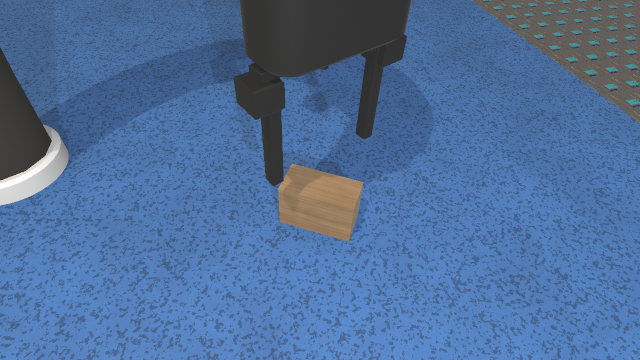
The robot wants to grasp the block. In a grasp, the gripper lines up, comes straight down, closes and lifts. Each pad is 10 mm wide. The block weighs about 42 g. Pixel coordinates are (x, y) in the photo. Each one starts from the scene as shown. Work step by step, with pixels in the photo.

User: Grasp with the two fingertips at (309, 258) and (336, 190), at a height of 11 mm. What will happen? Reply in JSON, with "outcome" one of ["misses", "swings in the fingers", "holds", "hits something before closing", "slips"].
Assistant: Way in: clear.
The fingers overlap it by 29 mm from their tips.
Width at the pads: 29 mm
Once gripped, the pads press on it head-on.
Weight: about 42 g
Center of mass: (320, 202), 7 mm horizontally from the middle of where it's gripped
The pads can hold that.
Answer: {"outcome": "holds"}

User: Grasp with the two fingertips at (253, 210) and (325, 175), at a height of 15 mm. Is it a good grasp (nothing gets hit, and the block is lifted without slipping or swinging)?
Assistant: Way in: clear.
The fingers overlap it by 25 mm from their tips.
They meet a corner or a slope.
That's too steep for friction to hold.
Answer: No

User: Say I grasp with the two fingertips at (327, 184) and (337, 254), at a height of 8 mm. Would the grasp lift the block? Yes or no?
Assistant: Way in: clear.
The fingers overlap it by 32 mm from their tips.
Width at the pads: 34 mm
Once gripped, the pads press on it about 20° from head-on.
Weight: about 42 g
Center of mass: (320, 202), 10 mm horizontally from the middle of where it's gripped
The pads can hold that.
Answer: Yes

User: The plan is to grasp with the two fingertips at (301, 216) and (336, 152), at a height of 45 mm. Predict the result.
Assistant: Way in: clear.
Between the pads: nothing. They close 5 mm short of it.
Answer: The fingers miss it, and close on air.

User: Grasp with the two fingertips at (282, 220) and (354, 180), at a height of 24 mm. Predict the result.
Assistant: Way in: clear.
The fingers overlap it by 16 mm from their tips.
Width at the pads: 40 mm
Once gripped, the pads press on it about 15° from head-on.
Weight: about 42 g
Center of mass: (320, 202), 0 mm horizontally from the middle of where it's gripped
The pads can hold that.
Answer: It's held firmly, and lifts cleanly.

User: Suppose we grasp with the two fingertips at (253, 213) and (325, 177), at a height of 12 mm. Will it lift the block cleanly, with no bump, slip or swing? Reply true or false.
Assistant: Way in: clear.
The fingers overlap it by 28 mm from their tips.
They only catch its edge, so the first finger pushes it aside.
Answer: false

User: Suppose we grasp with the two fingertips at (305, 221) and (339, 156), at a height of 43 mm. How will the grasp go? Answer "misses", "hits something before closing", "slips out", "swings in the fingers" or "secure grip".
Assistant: Way in: clear.
Between the pads: nothing. They close 3 mm short of it.
Answer: misses

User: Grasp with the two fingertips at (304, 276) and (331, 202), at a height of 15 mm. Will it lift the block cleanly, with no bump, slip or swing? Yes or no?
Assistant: Way in: a finger hits the block at (339, 182).
Answer: No
